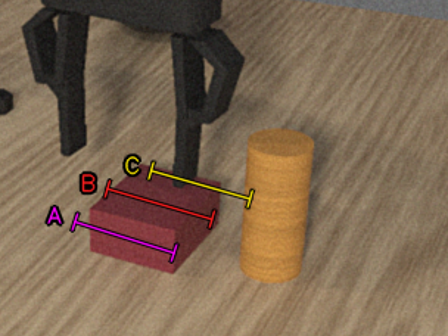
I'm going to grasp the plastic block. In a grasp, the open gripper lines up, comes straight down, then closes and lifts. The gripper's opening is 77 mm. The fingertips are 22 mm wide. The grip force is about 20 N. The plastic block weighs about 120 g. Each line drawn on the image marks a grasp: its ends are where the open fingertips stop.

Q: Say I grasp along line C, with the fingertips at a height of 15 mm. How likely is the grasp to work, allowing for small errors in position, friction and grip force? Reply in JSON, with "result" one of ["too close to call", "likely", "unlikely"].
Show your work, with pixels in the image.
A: Open fingertips: (151, 170) and (250, 198)
Way in: clear.
Between the pads: nothing. They close 7 mm to the side of it.
Answer: {"result": "unlikely"}
